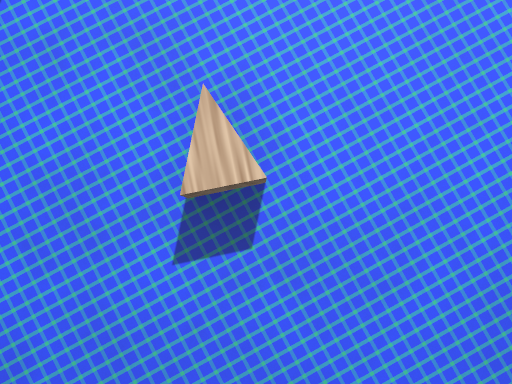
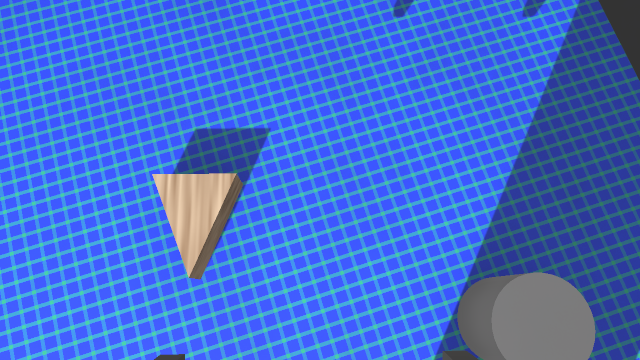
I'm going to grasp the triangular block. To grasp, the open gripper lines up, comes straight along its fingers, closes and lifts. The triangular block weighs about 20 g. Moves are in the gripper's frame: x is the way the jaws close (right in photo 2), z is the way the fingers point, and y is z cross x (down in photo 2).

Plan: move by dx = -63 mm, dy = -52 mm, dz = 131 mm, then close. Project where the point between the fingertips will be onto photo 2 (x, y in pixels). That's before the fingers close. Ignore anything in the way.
(197, 171)

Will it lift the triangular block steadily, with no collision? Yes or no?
No
